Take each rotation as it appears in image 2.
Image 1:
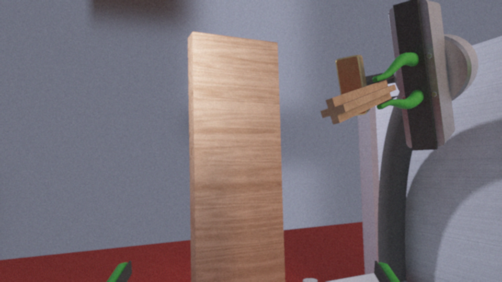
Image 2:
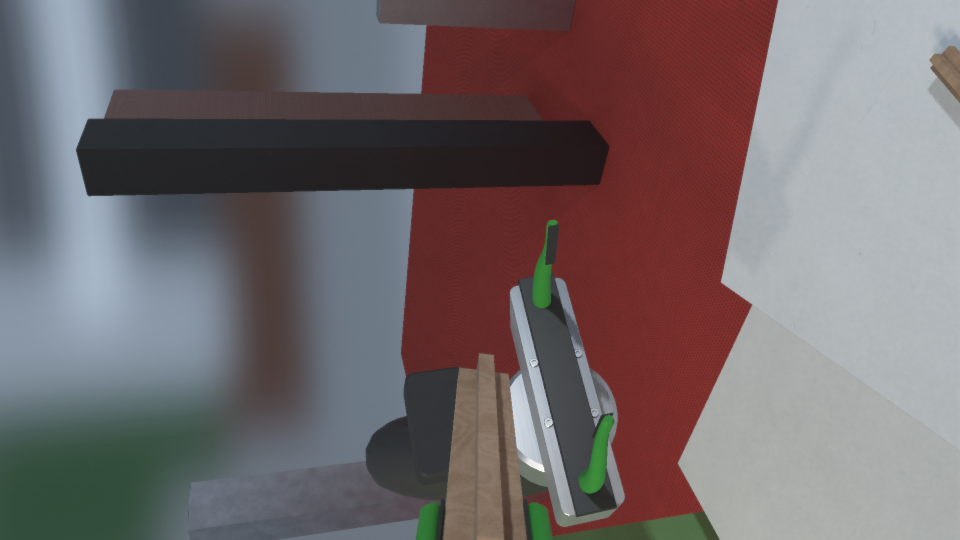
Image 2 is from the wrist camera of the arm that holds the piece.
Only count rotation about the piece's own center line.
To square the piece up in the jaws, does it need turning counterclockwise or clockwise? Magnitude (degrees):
counterclockwise, 7.9°
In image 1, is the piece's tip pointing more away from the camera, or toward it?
toward
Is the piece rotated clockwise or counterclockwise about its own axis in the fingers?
clockwise
